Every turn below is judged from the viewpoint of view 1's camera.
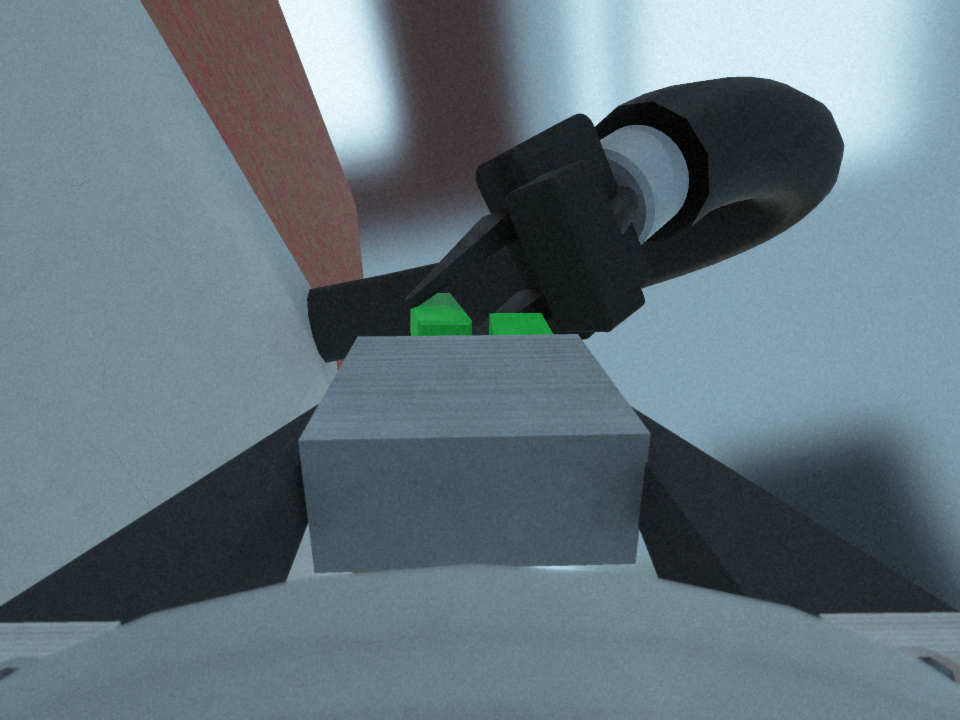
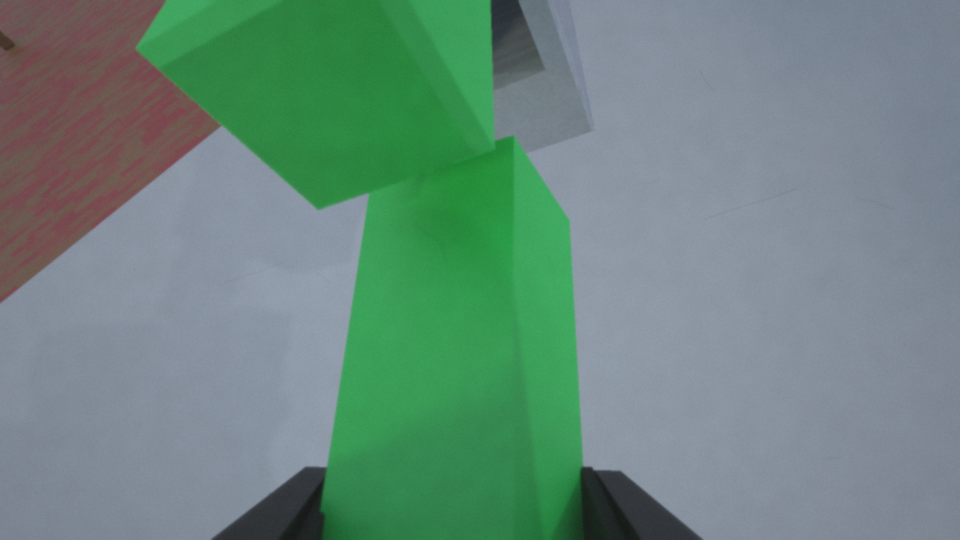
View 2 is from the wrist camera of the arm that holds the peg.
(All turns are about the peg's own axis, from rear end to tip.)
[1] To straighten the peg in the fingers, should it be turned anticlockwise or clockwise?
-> anticlockwise
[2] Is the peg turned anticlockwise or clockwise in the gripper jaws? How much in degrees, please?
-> clockwise, 29°
